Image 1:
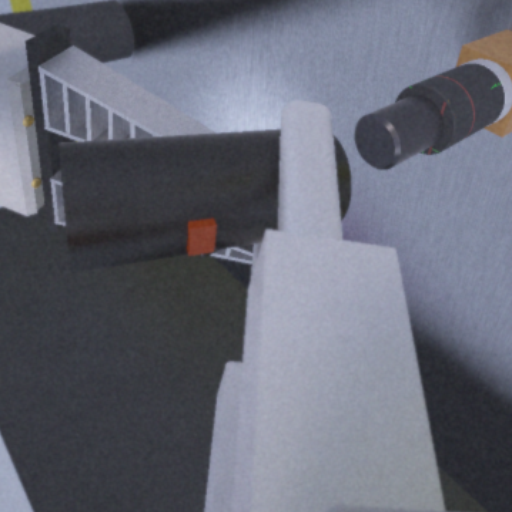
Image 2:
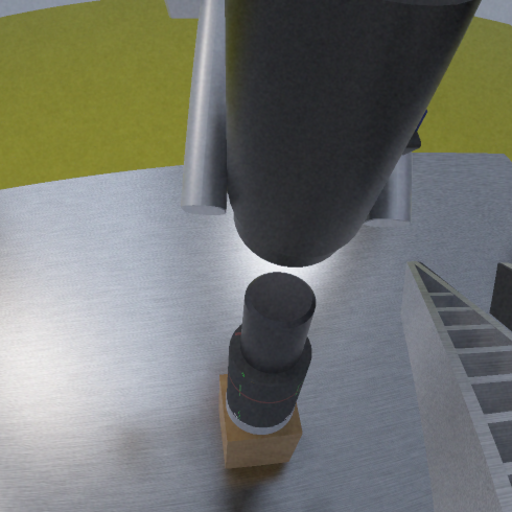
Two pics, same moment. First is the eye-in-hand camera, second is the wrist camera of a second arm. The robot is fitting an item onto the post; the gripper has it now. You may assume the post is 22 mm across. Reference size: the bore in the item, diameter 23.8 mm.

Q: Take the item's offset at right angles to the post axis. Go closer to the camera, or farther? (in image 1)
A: Farther.
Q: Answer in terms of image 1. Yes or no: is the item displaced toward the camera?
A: Yes
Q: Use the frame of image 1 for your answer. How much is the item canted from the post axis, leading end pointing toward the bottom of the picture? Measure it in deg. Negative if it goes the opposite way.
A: +18
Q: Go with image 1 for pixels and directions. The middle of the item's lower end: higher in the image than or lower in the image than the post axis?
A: lower
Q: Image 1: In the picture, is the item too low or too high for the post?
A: It's too low in the picture.
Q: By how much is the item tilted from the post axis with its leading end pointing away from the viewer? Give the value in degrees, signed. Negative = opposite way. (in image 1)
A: -10
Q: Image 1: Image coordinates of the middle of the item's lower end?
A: (328,177)
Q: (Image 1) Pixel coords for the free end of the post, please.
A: (374,143)
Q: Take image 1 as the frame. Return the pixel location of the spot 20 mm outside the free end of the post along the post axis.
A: (336,161)
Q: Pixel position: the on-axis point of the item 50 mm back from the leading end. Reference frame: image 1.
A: (176,194)
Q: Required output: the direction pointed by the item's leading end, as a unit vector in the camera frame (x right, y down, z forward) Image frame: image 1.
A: [0.91, -0.09, 0.40]
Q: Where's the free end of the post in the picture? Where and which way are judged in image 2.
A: (281,295)
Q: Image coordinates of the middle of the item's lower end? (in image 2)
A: (291,213)
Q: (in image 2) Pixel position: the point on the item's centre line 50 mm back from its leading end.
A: (325,76)
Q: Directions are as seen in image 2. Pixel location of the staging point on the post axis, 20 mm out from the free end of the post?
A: (289,249)
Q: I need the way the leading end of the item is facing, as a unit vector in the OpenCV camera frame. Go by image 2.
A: [-0.03, 0.34, 0.94]
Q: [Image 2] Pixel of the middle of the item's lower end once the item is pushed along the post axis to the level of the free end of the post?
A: (279,283)
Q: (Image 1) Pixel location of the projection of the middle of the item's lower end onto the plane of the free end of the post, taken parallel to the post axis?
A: (383,150)
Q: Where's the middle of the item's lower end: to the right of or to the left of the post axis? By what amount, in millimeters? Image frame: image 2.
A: left, 1 mm
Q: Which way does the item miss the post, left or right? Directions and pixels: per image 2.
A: left
